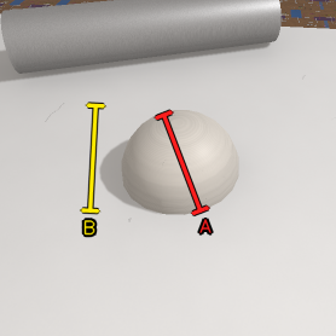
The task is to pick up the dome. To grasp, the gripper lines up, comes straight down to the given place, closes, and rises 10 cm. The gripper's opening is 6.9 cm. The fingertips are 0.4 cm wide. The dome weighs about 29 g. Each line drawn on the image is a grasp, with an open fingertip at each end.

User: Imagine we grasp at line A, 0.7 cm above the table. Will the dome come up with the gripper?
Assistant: Yes.
